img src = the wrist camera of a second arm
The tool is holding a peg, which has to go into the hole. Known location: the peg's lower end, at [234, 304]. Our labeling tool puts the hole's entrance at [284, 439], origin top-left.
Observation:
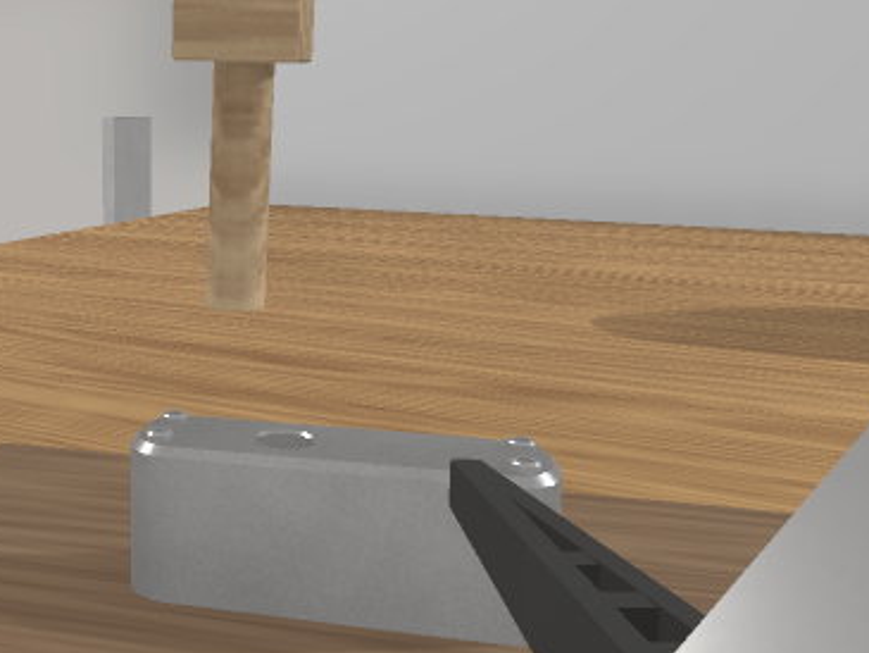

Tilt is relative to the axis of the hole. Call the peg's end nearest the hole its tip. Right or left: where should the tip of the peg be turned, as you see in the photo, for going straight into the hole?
right

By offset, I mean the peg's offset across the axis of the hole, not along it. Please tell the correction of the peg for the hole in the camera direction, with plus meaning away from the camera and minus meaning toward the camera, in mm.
+8.0 mm

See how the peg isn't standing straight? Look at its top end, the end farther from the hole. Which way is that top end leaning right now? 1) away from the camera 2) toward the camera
2

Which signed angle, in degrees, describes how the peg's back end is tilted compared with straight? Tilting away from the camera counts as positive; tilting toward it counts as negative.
-3°

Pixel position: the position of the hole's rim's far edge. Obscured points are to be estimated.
[284, 430]

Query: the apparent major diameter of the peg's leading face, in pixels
59 px

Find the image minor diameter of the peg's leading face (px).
13 px

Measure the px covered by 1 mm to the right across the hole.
6.1

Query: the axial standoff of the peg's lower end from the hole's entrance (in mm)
24.0 mm

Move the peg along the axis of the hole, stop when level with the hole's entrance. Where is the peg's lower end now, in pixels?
[233, 452]

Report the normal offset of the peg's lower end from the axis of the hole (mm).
11.5 mm
